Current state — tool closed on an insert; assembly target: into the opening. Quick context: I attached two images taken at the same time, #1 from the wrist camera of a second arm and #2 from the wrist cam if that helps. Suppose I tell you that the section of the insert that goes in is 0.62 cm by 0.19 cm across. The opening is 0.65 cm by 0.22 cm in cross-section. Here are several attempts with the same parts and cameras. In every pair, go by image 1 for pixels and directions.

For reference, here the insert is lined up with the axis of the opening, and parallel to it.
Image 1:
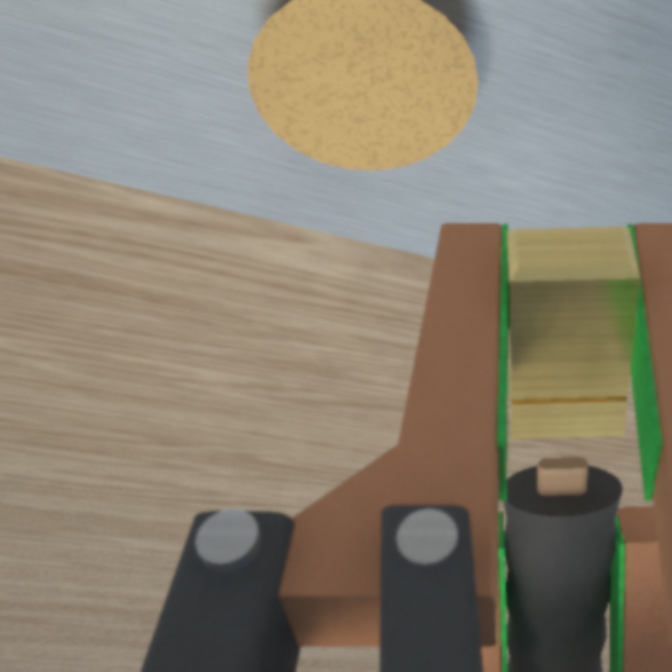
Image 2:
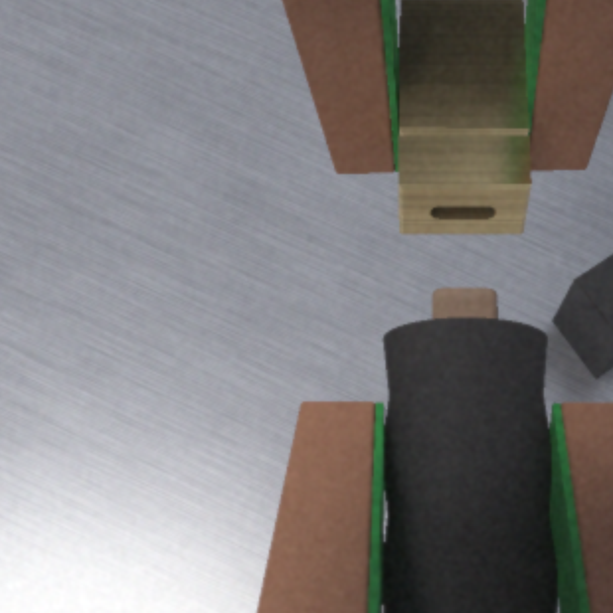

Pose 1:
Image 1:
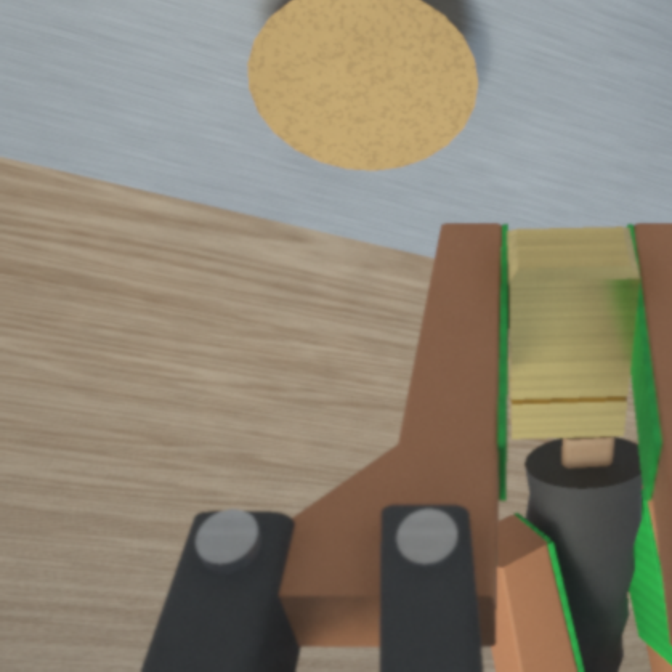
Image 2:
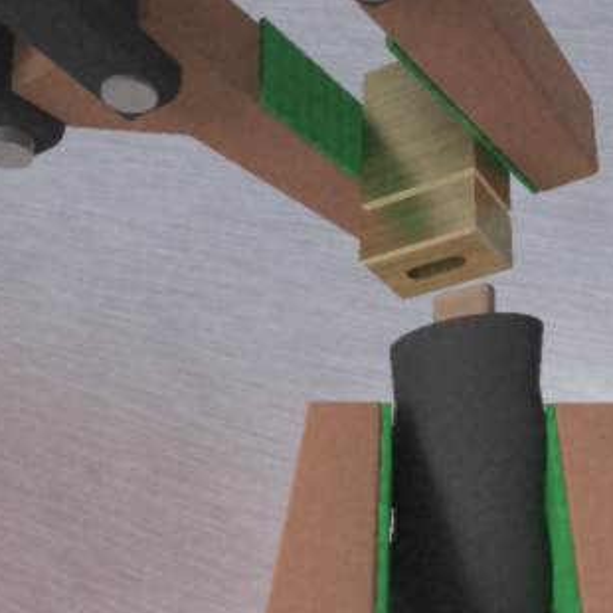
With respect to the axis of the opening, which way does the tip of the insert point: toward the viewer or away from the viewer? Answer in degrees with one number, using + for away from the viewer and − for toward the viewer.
0
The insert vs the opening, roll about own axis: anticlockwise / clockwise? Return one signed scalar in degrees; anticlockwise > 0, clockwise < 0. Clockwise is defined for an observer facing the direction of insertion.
-2
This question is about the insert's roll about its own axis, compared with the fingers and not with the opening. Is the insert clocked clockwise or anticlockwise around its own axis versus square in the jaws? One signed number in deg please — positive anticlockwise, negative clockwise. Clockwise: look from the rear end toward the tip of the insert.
27
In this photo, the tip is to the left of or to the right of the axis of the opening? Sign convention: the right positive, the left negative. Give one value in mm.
2.9
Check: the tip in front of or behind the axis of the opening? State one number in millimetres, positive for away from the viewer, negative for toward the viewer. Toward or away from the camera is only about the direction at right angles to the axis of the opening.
0.3

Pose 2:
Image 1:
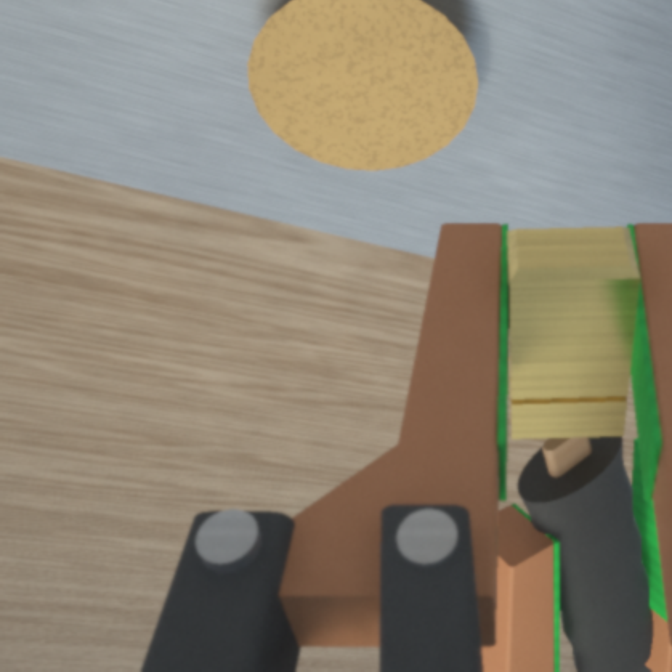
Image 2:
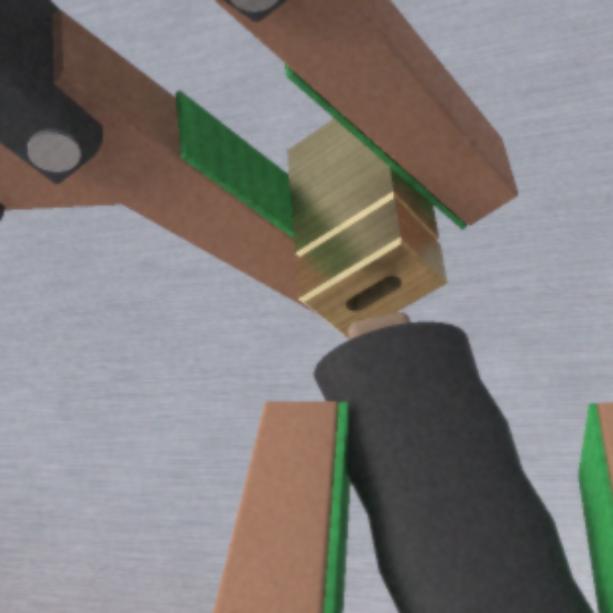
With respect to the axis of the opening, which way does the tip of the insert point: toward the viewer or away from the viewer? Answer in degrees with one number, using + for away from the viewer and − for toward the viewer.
-3
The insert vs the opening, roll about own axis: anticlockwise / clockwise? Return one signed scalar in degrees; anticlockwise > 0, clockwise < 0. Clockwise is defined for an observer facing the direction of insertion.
-34
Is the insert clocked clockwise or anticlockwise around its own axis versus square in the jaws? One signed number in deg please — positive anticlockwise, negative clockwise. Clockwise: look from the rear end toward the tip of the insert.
2
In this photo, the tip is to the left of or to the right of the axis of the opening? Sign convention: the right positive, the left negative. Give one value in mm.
0.0
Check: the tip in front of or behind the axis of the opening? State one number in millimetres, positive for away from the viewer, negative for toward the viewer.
0.1

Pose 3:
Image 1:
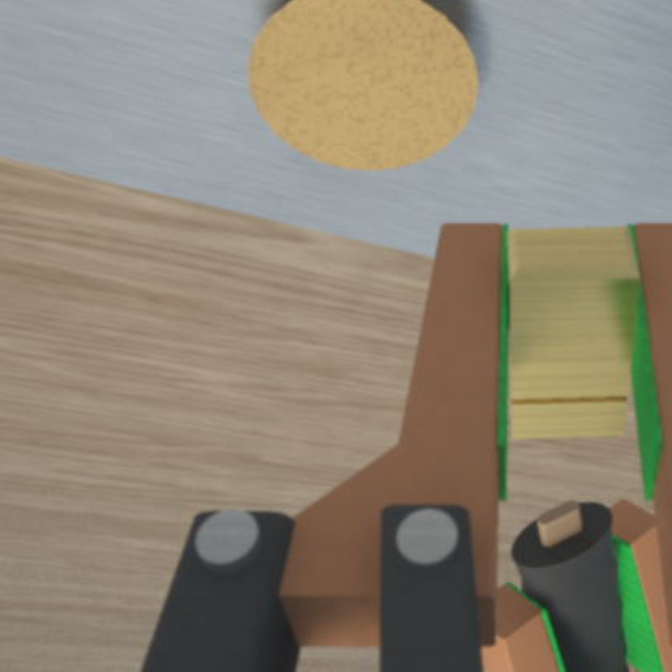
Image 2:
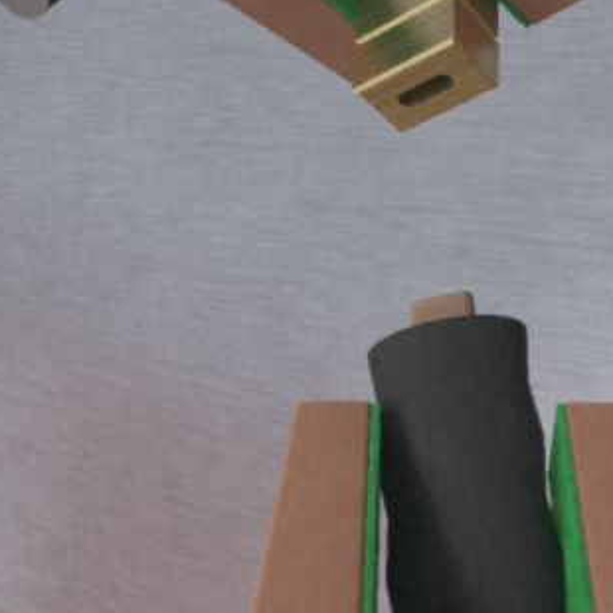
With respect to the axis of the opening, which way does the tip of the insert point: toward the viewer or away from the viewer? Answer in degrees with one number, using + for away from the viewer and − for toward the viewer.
-1
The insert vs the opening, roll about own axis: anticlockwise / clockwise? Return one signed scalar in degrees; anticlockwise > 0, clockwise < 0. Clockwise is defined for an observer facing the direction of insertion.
-24
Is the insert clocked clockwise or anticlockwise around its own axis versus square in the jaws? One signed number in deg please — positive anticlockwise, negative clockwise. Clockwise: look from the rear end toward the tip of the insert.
13
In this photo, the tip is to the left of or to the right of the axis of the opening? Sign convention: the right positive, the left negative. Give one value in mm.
-0.4
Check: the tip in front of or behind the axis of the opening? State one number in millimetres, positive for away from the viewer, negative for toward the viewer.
3.3
